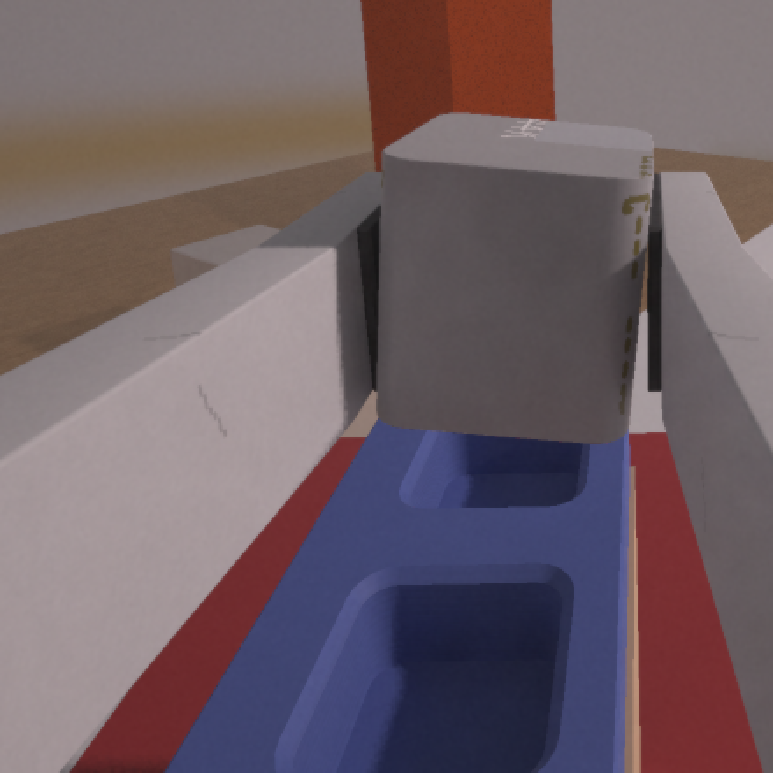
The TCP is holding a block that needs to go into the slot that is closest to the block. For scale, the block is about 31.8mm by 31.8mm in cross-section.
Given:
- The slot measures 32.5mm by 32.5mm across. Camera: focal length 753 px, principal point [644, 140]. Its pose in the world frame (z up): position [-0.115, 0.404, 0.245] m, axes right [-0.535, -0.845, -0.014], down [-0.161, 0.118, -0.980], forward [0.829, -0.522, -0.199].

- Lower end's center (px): [518, 371]
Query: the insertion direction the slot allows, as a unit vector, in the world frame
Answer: [0.00, 0.00, -1.00]
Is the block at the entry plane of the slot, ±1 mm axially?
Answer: No
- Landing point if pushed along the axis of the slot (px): [532, 626]
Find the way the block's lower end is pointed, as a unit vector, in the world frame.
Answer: [0.05, 0.09, -0.99]
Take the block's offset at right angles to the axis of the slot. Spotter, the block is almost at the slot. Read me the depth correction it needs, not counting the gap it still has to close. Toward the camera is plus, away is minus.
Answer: +2.3 mm
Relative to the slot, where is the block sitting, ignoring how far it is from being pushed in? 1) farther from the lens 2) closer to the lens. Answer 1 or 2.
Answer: 1
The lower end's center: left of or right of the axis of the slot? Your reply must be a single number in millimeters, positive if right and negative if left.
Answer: 13.2
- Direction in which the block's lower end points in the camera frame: [-0.09, 0.98, 0.19]
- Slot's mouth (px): [442, 658]
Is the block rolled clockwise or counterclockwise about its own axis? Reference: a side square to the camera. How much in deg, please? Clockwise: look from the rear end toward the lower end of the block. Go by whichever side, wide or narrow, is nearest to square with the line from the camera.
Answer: 8° clockwise
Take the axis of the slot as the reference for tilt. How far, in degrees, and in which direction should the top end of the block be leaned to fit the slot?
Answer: 6° to the left
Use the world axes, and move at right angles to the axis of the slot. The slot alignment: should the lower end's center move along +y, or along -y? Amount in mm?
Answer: 13.3 mm +y
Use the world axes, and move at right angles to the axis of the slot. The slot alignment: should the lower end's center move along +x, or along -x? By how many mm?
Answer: 1.8 mm +x
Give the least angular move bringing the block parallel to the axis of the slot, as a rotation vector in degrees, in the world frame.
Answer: [-5, 3, 0]
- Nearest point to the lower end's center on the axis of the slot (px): [421, 393]
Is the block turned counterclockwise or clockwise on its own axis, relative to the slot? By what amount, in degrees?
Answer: 1° clockwise
